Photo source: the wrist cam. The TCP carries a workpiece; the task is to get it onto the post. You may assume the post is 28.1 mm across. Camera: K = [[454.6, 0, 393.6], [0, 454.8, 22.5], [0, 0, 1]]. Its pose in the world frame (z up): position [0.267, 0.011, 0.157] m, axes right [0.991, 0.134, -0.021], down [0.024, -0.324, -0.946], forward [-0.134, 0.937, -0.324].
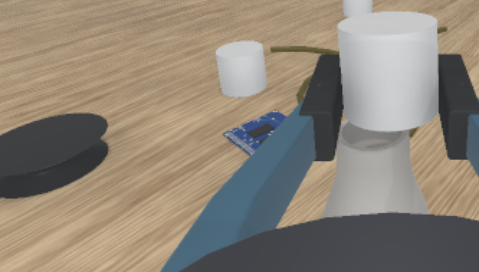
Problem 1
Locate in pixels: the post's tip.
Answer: [372, 130]
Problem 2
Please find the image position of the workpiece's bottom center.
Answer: [391, 109]
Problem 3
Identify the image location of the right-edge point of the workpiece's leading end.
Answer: [438, 107]
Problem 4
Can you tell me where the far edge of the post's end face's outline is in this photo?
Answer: [372, 112]
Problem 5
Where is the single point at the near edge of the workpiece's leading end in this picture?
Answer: [393, 132]
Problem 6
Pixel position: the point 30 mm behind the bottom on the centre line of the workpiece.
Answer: [387, 27]
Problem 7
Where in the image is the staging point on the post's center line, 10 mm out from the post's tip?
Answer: [371, 106]
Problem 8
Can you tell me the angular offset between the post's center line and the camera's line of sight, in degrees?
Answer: 58°
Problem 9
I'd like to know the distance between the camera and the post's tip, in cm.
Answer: 17.6 cm
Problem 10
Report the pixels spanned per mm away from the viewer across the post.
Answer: 1.4
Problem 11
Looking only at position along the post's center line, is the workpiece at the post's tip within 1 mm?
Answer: no
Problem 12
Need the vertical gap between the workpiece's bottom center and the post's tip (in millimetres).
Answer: 13.0 mm
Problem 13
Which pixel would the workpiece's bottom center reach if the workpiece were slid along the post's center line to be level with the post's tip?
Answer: [392, 141]
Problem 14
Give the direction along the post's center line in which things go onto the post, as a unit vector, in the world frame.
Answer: [0.00, 0.00, -1.00]
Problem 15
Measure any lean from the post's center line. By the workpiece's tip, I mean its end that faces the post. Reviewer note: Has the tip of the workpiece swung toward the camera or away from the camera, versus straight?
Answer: The tip has swung 5° toward the camera.
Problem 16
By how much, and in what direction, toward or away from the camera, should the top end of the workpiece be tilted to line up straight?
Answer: 5° toward the camera
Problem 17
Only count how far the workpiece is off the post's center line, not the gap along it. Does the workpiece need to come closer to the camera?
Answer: No.
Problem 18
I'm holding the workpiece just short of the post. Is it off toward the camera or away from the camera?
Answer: It's off toward the camera.
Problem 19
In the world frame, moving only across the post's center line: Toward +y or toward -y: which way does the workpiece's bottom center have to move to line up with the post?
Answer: +y
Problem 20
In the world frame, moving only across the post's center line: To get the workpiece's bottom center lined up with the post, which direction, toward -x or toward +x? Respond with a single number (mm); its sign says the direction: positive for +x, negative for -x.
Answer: -8.6
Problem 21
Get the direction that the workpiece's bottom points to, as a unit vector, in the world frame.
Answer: [0.04, -0.09, -1.00]
